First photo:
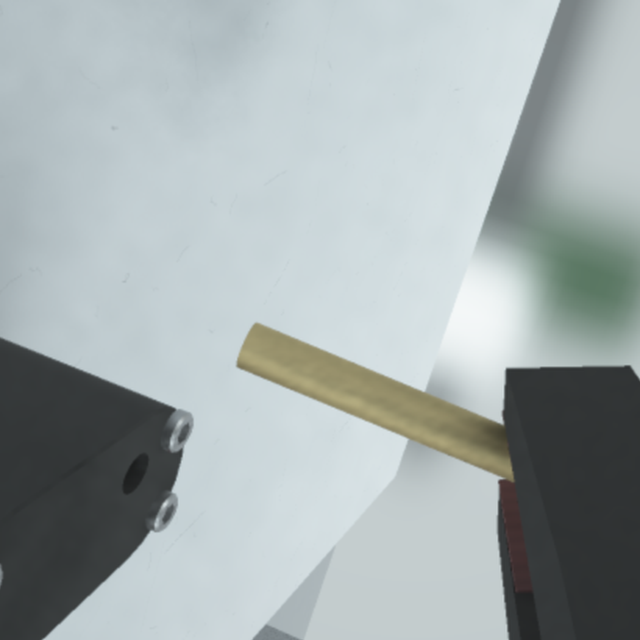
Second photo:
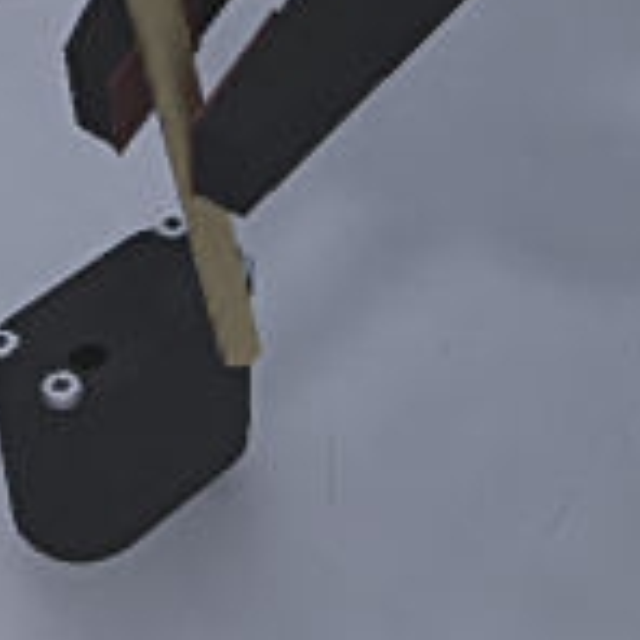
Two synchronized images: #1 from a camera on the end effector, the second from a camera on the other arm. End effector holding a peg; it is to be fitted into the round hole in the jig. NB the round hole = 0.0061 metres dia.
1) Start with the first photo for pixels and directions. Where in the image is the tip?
[246, 344]

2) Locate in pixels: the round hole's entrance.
[135, 473]

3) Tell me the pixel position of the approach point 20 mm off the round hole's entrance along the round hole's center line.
[265, 528]

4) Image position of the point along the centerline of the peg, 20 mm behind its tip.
[403, 409]

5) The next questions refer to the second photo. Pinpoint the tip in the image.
[240, 351]

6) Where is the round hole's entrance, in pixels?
[88, 356]

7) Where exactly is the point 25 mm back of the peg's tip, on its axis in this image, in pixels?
[206, 211]

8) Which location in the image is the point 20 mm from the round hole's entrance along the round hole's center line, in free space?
[77, 253]

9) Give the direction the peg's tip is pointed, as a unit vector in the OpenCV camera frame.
[0.25, 0.58, 0.77]

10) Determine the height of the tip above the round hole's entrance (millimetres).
14.1

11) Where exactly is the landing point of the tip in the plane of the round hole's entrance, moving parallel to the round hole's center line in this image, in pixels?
[240, 422]

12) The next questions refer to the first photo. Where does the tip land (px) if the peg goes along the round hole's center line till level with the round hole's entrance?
[142, 304]

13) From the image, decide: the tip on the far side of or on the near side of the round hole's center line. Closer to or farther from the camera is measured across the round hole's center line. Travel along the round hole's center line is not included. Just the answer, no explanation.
near side

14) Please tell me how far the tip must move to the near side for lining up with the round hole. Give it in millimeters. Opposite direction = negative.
-19.6

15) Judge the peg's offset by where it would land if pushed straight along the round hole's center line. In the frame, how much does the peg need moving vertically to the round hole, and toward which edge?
20.1 mm, toward the bottom edge

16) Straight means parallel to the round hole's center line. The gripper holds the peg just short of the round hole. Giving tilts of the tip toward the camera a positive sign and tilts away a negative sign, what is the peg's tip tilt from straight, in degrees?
+11°

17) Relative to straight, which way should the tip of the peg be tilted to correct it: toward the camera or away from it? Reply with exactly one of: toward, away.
away

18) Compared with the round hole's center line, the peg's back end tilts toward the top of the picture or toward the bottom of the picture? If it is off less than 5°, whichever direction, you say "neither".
neither

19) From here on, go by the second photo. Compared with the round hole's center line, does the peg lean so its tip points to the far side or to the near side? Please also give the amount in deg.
1° to the far side

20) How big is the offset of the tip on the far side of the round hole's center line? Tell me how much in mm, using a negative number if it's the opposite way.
-16.4

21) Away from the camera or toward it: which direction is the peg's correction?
Away from the camera.
